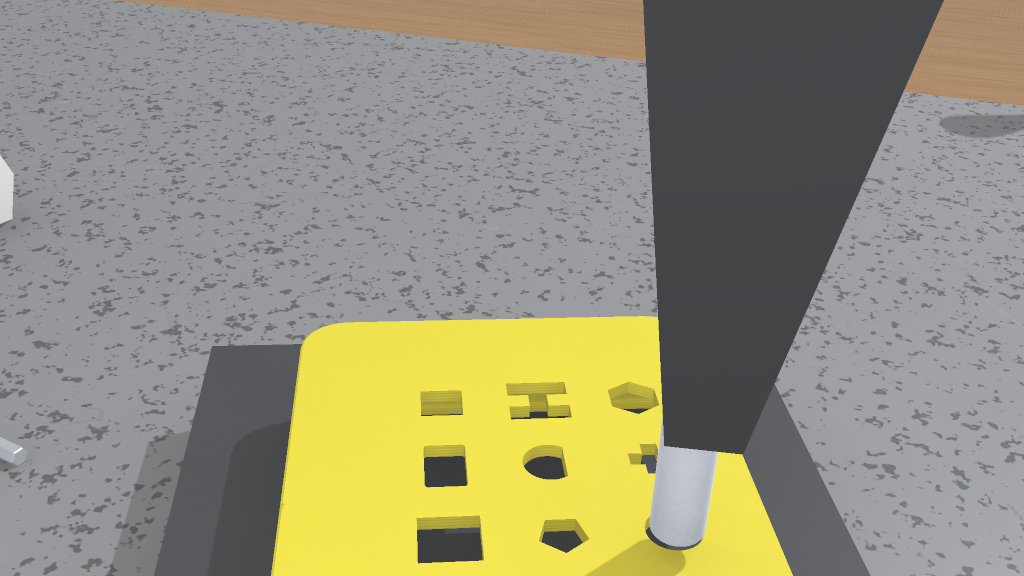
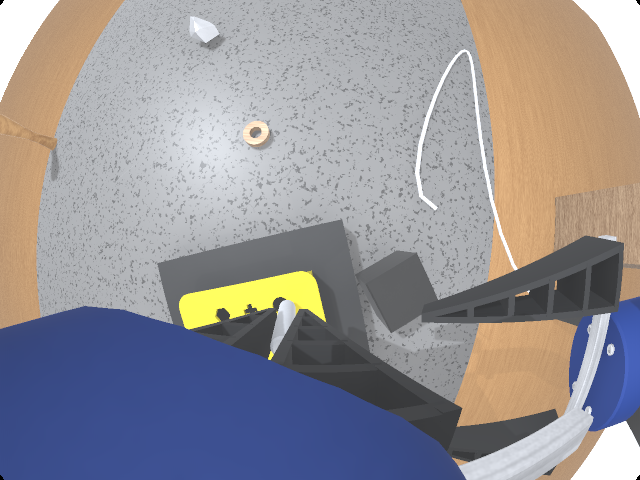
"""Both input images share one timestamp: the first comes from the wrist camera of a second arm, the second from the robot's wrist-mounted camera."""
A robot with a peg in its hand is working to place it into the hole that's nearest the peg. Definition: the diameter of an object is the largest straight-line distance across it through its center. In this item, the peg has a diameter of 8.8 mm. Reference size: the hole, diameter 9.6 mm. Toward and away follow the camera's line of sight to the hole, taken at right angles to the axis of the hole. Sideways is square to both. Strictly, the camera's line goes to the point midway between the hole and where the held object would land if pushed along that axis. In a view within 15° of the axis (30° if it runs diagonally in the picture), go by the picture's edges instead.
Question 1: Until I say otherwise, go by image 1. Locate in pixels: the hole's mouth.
[674, 529]

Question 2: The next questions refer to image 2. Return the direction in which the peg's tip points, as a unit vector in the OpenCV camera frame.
[-0.10, -0.01, 1.00]

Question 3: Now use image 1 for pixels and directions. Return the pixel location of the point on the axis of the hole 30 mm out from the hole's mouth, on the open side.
[695, 377]

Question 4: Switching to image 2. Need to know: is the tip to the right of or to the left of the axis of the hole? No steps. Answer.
right

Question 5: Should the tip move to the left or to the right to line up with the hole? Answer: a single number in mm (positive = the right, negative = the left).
-3.8

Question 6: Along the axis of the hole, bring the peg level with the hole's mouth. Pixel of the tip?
[288, 305]

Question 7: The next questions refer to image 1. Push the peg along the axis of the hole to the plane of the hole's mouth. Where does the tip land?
[674, 547]

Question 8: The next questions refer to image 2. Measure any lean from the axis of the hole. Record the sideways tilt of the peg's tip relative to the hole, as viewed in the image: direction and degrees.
Left, 4.1°

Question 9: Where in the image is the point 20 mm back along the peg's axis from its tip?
[286, 318]

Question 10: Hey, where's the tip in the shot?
[287, 307]

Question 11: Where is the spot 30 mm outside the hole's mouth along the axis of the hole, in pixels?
[271, 322]

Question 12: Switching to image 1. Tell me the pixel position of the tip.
[676, 529]

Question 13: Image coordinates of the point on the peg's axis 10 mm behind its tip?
[683, 483]

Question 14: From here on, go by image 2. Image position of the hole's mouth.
[280, 305]

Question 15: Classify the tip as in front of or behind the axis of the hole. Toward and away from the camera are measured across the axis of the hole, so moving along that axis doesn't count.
in front

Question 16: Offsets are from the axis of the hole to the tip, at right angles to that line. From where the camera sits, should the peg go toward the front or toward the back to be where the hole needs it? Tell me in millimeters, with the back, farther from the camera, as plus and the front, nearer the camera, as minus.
+1.8 mm
